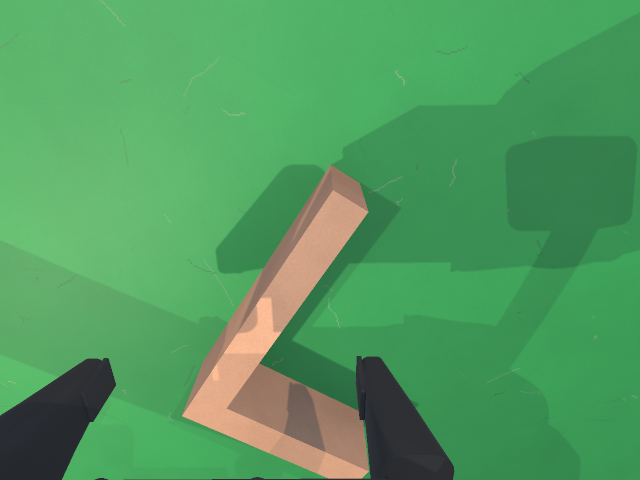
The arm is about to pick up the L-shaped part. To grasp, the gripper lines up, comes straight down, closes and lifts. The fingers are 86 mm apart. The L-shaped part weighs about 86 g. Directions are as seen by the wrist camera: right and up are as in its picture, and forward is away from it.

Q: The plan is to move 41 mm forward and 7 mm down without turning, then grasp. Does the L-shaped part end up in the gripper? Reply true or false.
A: true
